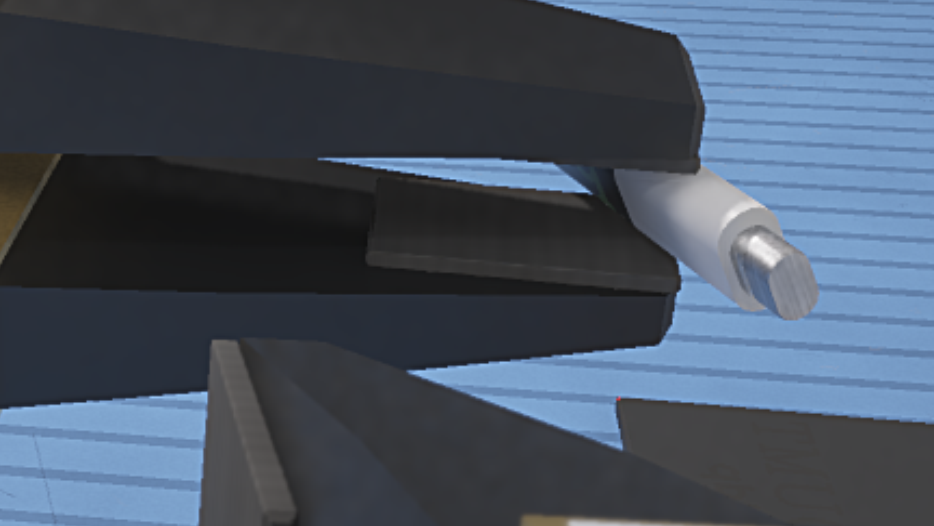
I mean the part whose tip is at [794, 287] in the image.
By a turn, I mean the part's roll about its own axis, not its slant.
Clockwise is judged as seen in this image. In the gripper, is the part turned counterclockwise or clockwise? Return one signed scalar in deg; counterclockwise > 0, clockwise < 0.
28

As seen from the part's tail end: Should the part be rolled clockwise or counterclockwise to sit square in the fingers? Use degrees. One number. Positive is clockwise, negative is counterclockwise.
-28

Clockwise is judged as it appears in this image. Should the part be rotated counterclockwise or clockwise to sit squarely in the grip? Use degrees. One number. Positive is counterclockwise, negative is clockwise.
-28

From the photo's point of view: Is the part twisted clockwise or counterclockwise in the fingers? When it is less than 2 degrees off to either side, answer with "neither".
Counterclockwise
